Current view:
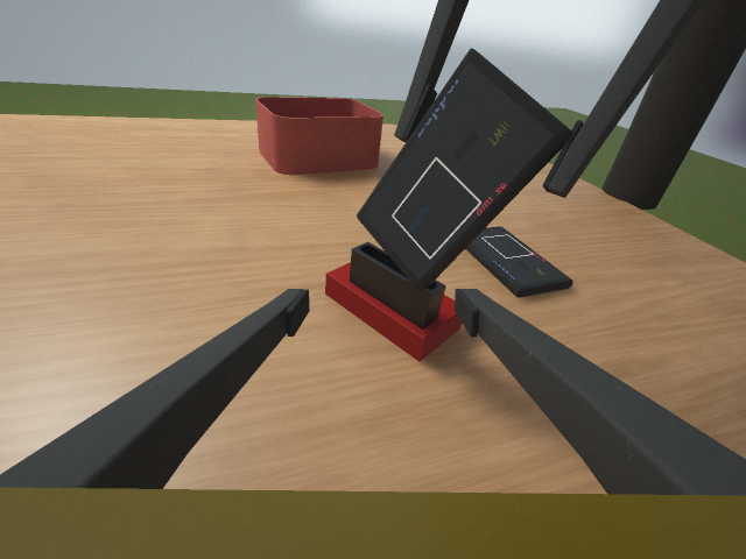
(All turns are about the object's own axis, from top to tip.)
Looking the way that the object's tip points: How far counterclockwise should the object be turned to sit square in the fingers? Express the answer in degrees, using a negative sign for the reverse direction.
-3
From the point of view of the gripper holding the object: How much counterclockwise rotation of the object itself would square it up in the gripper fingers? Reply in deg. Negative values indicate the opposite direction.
-3
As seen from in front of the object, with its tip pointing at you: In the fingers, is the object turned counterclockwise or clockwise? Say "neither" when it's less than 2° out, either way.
Clockwise
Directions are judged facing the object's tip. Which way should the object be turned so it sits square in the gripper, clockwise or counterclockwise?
Counterclockwise
